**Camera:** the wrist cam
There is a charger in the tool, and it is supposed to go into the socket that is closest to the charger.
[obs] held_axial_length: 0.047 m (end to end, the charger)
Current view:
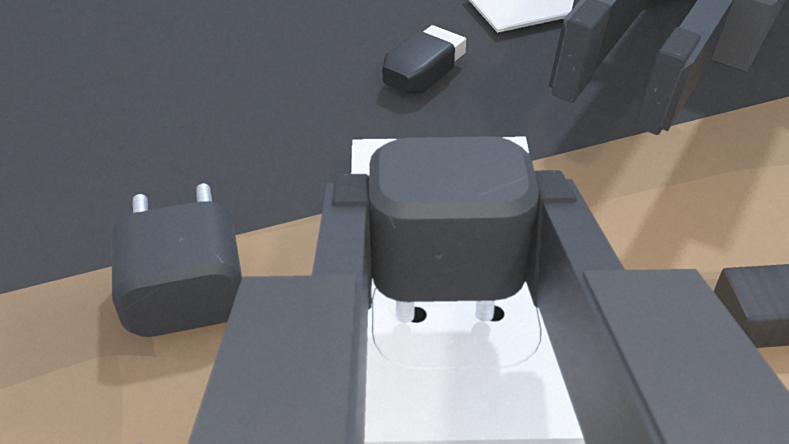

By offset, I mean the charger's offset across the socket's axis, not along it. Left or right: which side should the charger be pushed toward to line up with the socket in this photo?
right
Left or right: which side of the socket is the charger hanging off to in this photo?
left
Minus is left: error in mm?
-3 mm
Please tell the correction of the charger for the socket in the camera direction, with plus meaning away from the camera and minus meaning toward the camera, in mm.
+3 mm
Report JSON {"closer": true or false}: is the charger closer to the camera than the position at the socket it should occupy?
{"closer": true}
